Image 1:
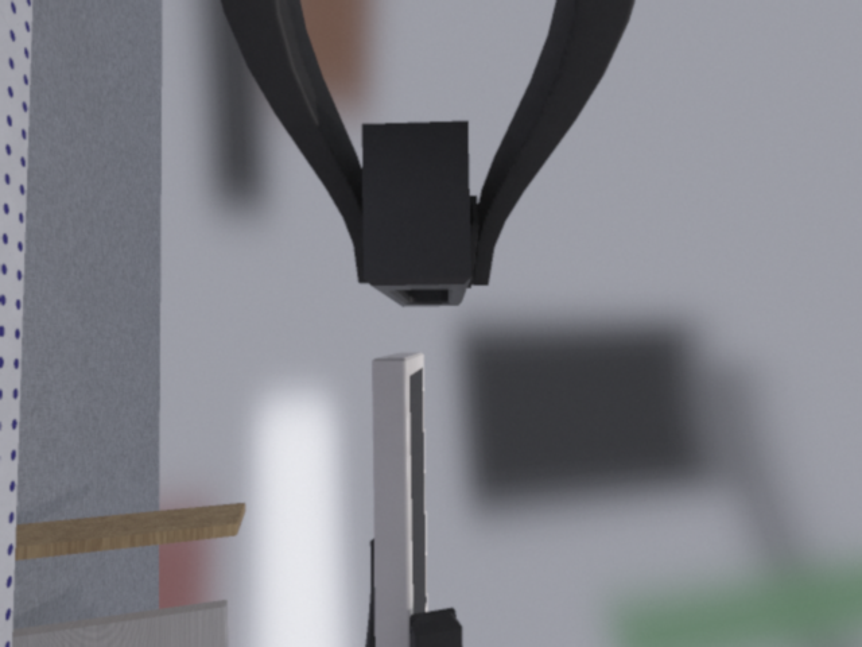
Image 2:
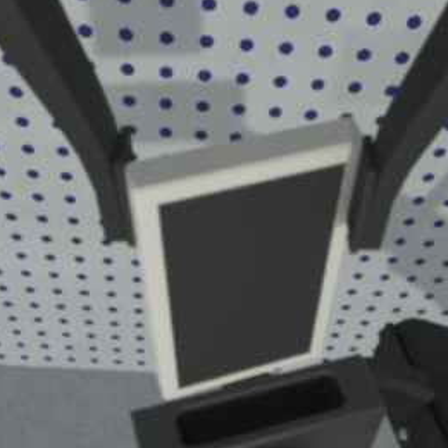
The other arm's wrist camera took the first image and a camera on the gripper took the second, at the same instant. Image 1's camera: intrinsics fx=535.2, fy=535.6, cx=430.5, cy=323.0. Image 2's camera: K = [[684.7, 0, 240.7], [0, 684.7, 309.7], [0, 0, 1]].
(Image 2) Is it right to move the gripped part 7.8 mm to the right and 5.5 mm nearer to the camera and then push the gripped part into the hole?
Yes. It's already straight, so go ahead.
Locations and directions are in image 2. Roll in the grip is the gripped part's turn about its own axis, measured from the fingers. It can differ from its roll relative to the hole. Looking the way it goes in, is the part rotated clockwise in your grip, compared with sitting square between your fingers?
No
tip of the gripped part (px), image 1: x=401, y=354
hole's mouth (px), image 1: x=425, y=298
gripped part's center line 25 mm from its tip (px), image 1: x=402, y=436
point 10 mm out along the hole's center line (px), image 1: x=425, y=331
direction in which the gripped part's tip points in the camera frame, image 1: [-0.02, -1.00, 0.03]
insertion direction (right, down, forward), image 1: [-0.02, -1.00, 0.03]
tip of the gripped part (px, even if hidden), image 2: x=240, y=366
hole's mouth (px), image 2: x=261, y=407
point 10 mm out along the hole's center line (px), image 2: x=262, y=393
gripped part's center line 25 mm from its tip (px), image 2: x=242, y=323
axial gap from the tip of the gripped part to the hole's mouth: 17.0 mm
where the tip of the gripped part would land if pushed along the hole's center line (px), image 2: x=239, y=391
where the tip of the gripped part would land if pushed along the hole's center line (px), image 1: x=400, y=300
